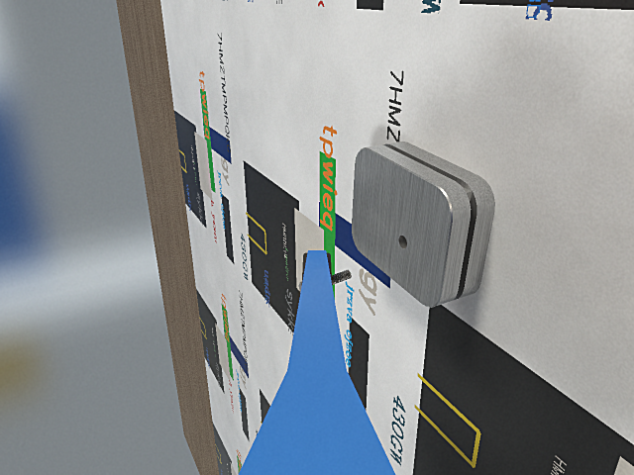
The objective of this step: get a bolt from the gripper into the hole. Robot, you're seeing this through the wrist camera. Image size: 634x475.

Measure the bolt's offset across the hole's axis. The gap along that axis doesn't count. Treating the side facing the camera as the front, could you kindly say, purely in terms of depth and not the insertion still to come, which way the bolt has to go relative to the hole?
Toward the back

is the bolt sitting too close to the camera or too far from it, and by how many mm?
too close to the camera, 1.6 mm

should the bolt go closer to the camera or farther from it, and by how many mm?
farther from the camera, 1.6 mm

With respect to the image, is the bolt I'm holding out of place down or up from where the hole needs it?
down

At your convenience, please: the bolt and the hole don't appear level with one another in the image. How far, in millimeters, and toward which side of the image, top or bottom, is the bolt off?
Toward the bottom, 5.4 mm

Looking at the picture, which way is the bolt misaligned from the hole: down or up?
Down
